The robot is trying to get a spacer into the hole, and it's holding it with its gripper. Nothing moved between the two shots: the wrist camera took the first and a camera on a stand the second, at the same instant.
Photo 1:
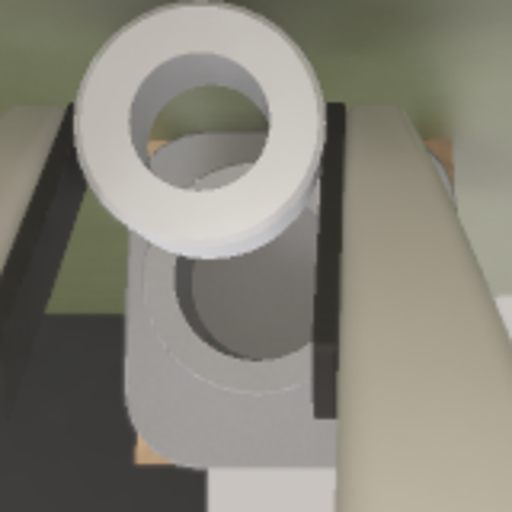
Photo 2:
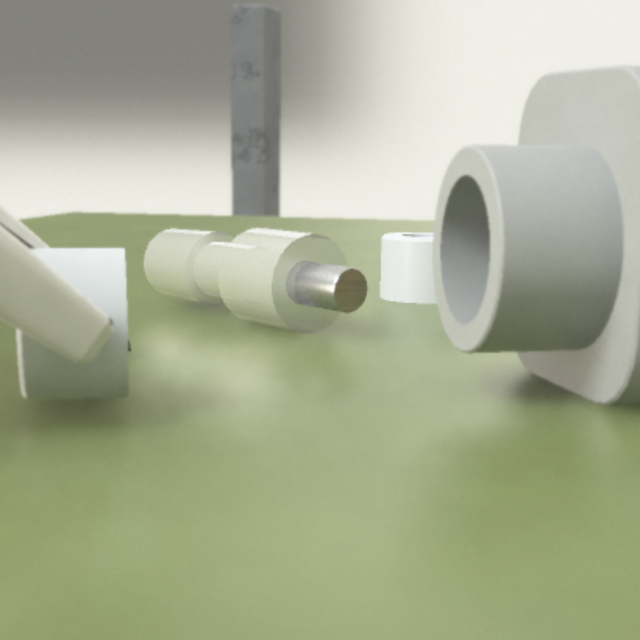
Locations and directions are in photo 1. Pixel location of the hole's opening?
(258, 275)
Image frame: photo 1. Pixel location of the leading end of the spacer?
(210, 146)
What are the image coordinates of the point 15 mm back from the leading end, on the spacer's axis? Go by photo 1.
(200, 123)
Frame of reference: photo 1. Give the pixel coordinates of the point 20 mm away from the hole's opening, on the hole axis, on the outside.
(243, 268)
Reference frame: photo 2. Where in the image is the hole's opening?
(464, 250)
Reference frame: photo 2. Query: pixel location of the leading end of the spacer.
(125, 323)
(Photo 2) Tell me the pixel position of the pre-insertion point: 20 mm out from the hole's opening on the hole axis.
(346, 252)
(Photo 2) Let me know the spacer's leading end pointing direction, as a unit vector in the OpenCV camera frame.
[0.99, -0.03, 0.12]
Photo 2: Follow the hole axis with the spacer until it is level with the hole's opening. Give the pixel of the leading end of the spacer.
(460, 315)
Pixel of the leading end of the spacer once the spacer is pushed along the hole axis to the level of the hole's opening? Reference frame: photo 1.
(260, 201)
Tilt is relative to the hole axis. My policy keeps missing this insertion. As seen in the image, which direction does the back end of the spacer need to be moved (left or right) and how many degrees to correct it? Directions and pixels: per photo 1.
Left, 4 degrees
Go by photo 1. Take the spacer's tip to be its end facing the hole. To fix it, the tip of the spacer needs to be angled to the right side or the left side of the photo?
It needs to be angled to the right side.
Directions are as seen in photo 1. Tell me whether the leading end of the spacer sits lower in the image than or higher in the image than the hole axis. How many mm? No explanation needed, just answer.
higher, 10.7 mm
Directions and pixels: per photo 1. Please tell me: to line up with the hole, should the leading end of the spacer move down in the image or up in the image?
down
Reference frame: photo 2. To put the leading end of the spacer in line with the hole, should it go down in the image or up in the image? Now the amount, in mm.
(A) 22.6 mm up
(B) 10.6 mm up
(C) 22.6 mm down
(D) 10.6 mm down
B
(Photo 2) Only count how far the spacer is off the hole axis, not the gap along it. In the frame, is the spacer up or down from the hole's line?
It's down from the line in the frame.
